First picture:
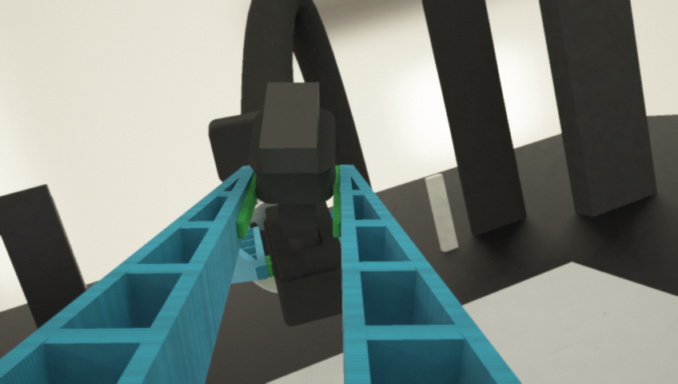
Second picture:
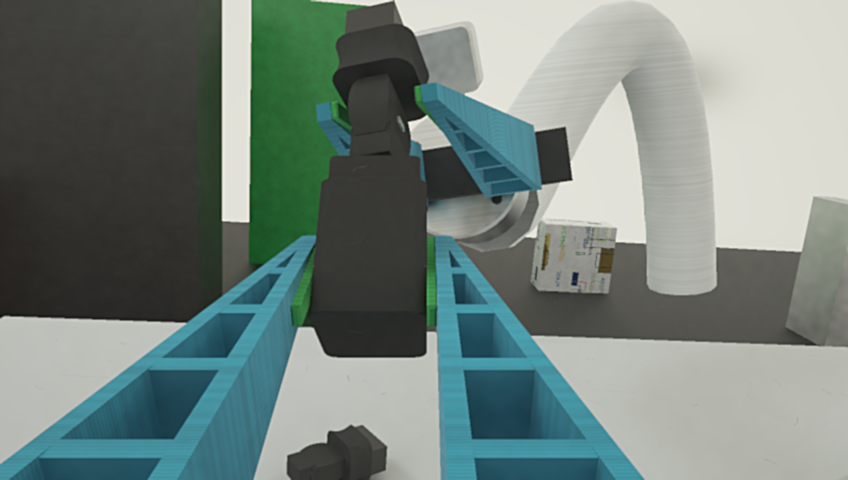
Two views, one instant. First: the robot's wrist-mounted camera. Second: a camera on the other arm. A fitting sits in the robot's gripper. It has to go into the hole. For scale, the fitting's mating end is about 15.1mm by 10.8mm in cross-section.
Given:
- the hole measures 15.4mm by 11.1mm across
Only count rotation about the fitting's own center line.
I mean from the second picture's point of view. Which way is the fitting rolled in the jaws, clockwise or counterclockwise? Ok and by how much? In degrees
0°
